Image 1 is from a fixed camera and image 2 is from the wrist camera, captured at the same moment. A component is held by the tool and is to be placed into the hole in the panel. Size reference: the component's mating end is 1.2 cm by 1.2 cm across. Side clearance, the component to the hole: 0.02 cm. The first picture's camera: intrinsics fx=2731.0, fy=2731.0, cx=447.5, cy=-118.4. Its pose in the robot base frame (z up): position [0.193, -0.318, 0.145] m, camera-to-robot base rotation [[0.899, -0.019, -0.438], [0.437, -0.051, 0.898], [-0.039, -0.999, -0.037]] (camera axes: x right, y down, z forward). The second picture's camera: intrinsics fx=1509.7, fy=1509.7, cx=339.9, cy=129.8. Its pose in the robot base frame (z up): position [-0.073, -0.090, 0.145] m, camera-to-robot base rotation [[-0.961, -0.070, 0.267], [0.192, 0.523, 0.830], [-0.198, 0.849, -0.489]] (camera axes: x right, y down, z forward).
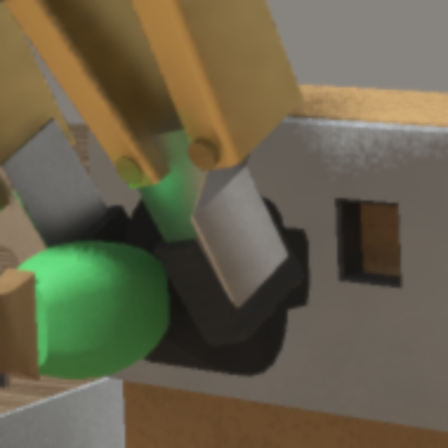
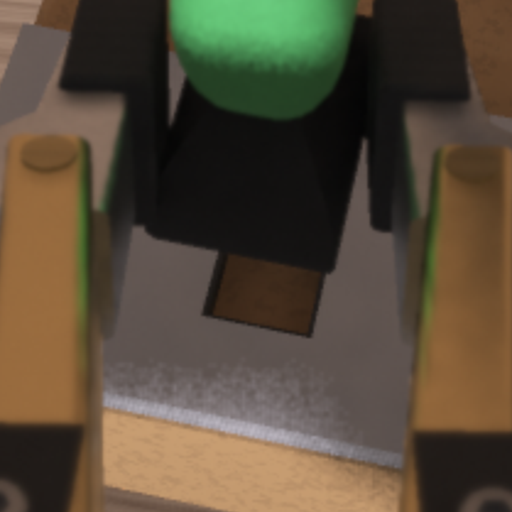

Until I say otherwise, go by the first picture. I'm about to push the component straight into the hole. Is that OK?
Yes. It's lined up and straight, so push it straight in.
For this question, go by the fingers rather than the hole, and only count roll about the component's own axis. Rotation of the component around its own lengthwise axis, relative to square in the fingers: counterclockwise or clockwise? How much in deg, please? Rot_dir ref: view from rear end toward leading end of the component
Clockwise, 11.1 deg
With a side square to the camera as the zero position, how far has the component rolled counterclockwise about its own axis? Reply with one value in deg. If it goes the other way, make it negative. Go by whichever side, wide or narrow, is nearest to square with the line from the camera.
-14.3
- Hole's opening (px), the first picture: (368, 242)
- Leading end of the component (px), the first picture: (293, 260)
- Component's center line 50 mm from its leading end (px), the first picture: (57, 316)
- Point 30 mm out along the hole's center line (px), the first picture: (240, 272)
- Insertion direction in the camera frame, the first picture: [0.64, -0.05, 0.77]
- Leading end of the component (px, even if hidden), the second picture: (269, 212)
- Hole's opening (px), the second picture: (268, 276)
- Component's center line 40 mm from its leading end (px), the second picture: (269, 17)
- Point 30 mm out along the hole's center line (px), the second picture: (269, 162)
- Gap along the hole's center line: 18 mm
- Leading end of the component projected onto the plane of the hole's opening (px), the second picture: (268, 276)
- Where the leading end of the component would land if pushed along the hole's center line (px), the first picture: (368, 242)
